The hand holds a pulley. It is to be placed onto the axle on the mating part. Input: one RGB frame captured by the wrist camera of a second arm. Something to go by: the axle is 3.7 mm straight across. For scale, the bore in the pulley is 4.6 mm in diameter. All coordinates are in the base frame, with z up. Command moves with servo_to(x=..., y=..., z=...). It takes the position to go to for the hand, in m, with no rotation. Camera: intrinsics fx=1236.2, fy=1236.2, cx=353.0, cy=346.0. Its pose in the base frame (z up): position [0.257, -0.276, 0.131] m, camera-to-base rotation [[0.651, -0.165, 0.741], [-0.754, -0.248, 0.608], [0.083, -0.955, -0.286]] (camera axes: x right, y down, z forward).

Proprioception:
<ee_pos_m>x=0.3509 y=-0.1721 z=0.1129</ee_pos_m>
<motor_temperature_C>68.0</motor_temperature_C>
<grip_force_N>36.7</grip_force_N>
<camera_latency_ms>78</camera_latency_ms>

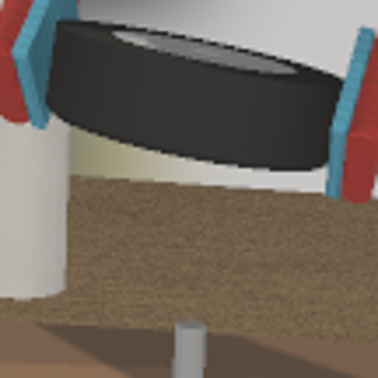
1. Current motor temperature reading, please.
68.0 C
